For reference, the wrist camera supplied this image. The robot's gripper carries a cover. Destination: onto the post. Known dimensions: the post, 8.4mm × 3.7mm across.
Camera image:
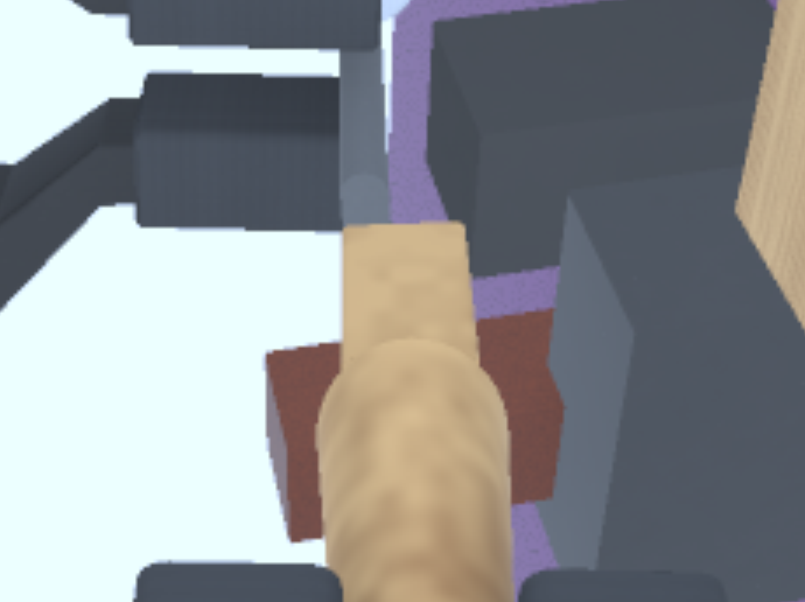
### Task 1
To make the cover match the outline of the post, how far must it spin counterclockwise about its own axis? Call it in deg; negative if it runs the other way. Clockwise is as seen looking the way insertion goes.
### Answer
2

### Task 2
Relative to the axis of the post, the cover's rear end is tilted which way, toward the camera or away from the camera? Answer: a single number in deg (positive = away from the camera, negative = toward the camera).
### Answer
1

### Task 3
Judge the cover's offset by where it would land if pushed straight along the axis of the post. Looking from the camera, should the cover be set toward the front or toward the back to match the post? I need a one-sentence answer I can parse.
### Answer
It should be set toward the back.

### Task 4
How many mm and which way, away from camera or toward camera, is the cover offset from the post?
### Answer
1.5 mm toward the camera.

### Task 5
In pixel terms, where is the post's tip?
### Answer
x=366, y=219

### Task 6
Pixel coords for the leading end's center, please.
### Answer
x=405, y=297

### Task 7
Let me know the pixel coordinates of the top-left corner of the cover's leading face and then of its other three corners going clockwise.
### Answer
x=340, y=223, x=464, y=219, x=466, y=367, x=348, y=371

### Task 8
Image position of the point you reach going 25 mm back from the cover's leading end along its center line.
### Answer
x=419, y=570

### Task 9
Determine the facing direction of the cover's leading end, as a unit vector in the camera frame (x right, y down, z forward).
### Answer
[0.01, -0.48, 0.88]

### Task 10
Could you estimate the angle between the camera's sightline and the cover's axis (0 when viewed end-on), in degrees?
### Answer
38°

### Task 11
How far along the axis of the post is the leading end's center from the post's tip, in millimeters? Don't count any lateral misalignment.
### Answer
12.0 mm

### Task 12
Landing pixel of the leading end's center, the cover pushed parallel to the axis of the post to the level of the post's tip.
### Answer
x=399, y=201

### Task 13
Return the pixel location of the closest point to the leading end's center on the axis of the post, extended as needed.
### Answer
x=369, y=316

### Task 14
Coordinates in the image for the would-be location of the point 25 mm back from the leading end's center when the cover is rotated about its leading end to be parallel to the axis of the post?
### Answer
x=421, y=566
